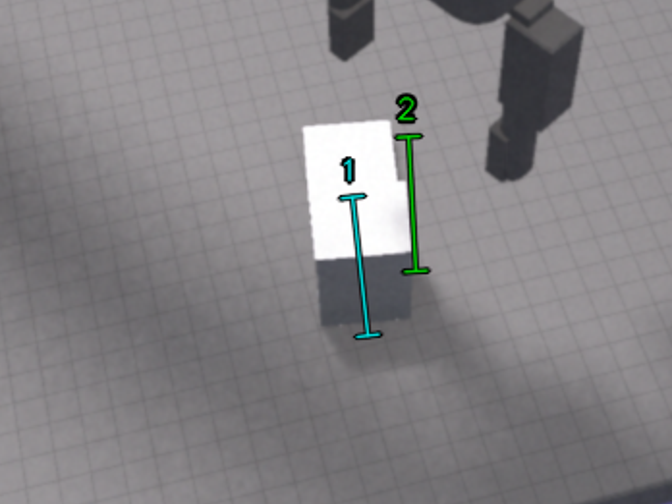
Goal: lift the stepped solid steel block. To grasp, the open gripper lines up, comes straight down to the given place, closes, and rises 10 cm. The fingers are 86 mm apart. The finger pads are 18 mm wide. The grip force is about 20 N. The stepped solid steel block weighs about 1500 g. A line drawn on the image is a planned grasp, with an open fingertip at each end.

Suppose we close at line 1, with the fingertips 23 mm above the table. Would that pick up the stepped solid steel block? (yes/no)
yes
